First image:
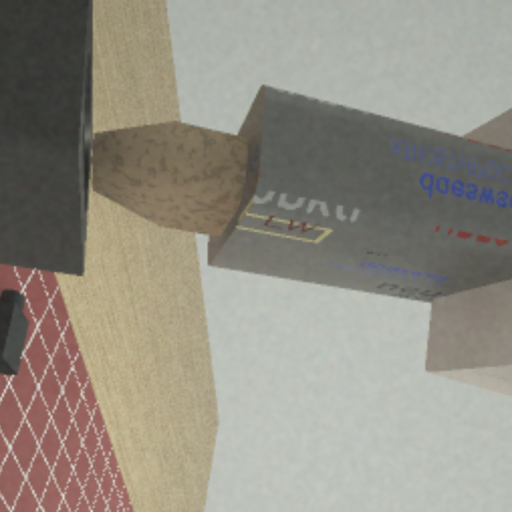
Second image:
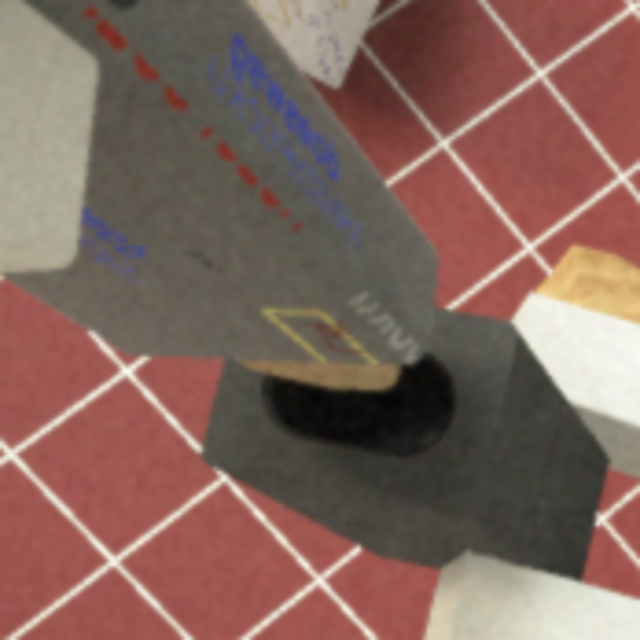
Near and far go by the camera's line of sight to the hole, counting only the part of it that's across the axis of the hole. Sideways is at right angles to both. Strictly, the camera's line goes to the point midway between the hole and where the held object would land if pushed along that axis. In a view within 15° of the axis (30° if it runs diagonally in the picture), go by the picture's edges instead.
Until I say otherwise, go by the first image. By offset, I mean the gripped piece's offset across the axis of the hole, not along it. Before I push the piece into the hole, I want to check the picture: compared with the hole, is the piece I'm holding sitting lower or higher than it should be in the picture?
lower

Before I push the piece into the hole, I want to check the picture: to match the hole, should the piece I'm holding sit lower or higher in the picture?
higher
